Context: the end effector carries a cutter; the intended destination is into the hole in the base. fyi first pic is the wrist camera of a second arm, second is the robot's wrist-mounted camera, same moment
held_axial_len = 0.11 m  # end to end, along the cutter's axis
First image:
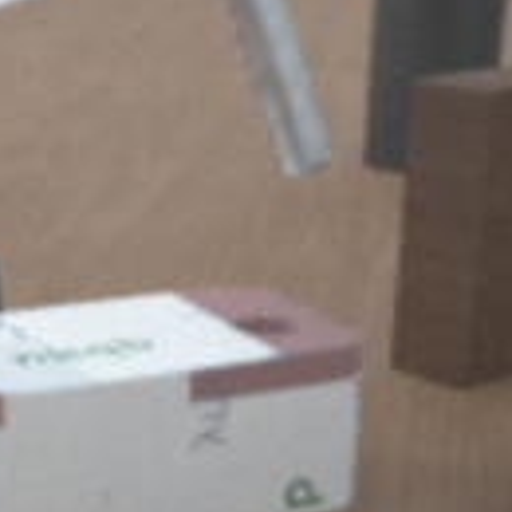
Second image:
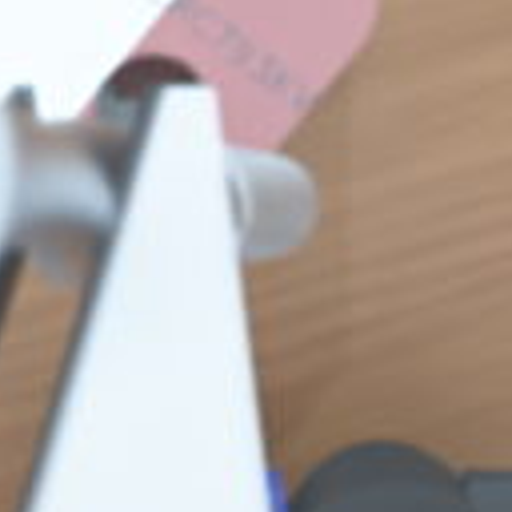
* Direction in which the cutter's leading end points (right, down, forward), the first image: [0.36, 0.83, 0.42]
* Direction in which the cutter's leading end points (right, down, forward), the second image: [0.00, 0.16, 0.99]
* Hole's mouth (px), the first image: (264, 325)
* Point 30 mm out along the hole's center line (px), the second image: (154, 195)
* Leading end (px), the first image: (306, 168)
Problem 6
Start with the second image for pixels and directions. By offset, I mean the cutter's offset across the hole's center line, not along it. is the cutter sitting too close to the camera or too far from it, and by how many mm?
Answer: too far from the camera, 3.7 mm
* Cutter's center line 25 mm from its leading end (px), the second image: (232, 205)
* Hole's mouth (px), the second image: (151, 111)
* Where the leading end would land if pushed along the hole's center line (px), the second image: (254, 131)
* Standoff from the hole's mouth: 26.5 mm
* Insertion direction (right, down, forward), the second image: [-0.19, -0.14, 0.97]
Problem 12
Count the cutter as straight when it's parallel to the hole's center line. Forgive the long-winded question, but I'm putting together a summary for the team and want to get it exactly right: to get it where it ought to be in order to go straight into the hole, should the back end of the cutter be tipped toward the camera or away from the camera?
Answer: Away
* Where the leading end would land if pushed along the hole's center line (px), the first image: (299, 312)
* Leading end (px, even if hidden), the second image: (269, 206)
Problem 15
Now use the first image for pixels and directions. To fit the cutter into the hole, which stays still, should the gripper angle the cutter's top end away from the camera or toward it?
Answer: Angle the top end 4 degrees away from the camera.
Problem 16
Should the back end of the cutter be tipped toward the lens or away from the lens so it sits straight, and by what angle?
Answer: Away from the lens, 4°
